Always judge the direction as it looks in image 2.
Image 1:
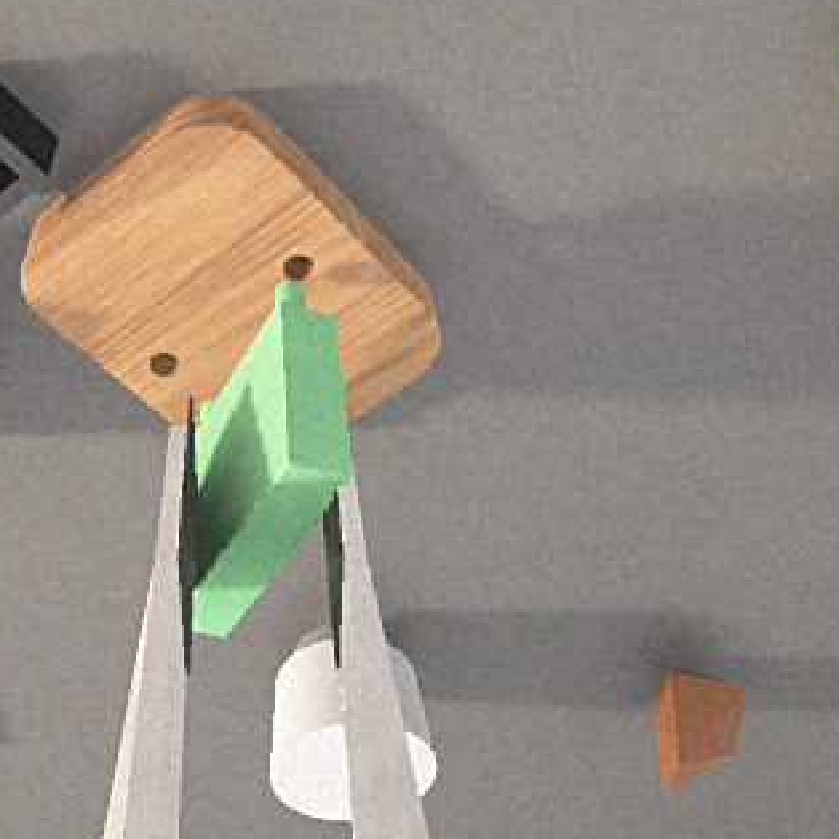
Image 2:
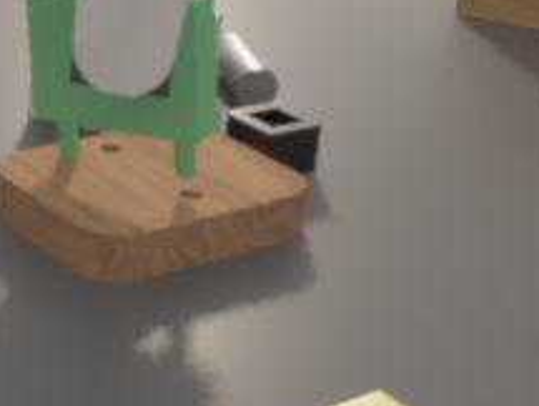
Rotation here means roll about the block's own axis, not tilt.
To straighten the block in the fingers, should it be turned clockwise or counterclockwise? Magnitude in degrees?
Counterclockwise, 25.2 degrees
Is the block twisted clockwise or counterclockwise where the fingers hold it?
Clockwise
